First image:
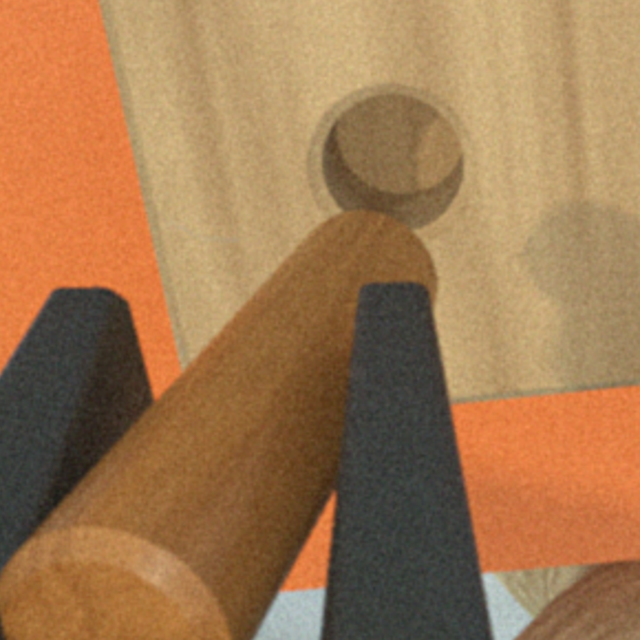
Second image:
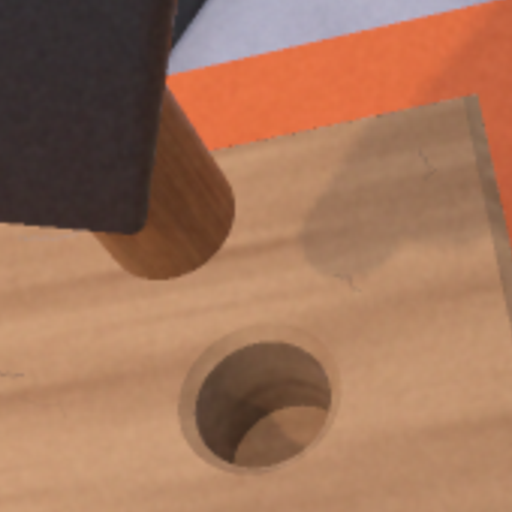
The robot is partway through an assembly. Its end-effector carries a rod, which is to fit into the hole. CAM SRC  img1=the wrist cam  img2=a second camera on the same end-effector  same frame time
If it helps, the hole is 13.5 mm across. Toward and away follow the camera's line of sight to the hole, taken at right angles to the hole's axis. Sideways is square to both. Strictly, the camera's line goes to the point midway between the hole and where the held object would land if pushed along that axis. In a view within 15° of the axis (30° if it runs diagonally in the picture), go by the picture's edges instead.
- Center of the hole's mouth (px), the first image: (391, 168)
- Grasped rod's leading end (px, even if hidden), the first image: (369, 276)
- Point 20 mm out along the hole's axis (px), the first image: (375, 236)
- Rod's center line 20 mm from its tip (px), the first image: (293, 383)
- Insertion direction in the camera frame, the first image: [0.02, -0.40, 0.91]
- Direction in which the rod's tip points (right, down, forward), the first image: [0.17, -0.39, 0.91]
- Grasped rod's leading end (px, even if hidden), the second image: (173, 222)
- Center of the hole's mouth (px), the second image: (258, 395)
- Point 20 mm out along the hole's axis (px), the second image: (195, 278)
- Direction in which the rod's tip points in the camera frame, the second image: [0.34, 0.52, 0.79]
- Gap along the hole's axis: 27.6 mm
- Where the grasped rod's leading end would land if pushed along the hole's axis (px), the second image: (264, 394)
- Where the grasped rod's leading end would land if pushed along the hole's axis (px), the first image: (393, 174)

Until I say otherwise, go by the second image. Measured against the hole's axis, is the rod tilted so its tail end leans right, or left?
Left

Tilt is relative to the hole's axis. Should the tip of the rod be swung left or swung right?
It should be swung left.

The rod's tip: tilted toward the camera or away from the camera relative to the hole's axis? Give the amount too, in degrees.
Away, 7.5°

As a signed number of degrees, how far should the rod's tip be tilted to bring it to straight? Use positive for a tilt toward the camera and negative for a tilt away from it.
+7.5°
